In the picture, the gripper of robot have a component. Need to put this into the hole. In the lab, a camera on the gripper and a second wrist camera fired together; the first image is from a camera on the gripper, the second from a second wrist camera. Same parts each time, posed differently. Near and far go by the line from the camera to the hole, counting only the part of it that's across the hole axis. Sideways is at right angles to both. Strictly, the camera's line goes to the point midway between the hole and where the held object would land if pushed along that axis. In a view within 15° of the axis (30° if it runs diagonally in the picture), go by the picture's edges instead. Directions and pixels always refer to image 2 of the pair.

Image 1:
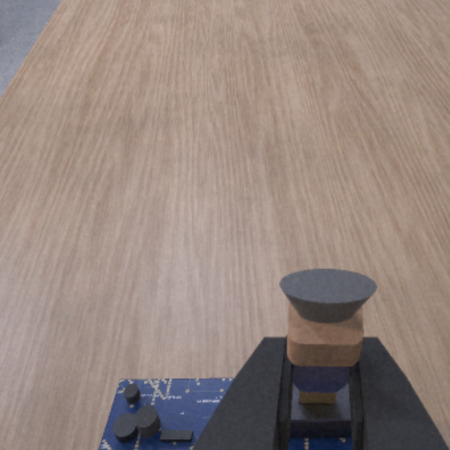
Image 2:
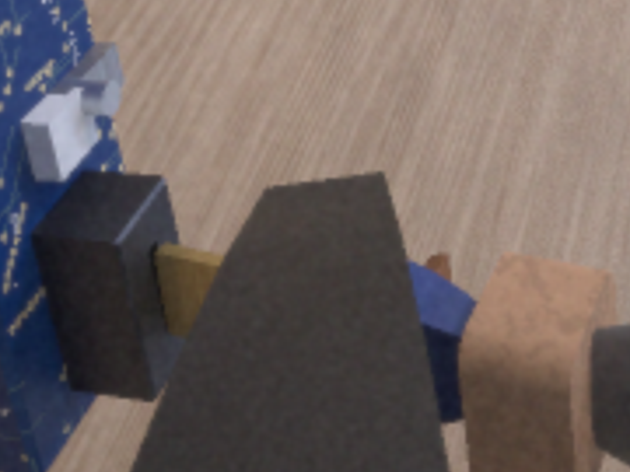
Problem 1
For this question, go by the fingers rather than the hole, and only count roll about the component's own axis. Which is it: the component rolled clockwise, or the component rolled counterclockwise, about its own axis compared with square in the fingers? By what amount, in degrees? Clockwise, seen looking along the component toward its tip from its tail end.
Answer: 0.1 degrees clockwise
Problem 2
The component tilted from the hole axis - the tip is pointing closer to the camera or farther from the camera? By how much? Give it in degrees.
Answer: 1.9 degrees farther
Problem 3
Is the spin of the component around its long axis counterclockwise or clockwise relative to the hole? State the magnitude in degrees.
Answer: 0.7 degrees clockwise
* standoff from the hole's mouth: 0 mm

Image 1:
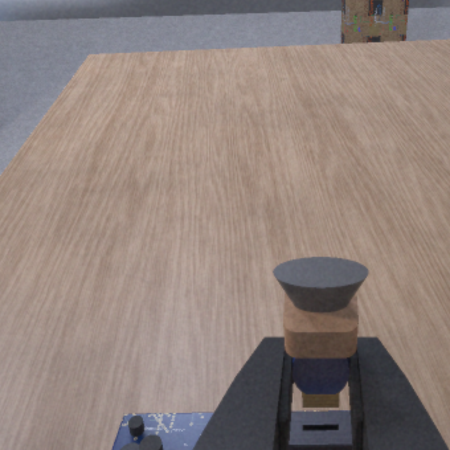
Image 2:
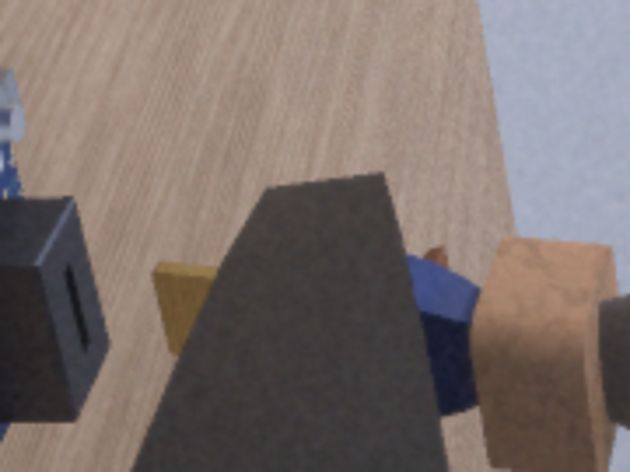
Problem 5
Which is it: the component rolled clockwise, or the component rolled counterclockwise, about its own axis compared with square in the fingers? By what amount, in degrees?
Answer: 0.0 degrees
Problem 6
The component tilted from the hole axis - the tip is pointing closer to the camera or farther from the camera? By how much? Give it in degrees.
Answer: 7.9 degrees farther
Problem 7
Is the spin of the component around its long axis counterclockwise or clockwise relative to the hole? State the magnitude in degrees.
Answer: 1.2 degrees clockwise
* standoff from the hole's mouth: 10 mm
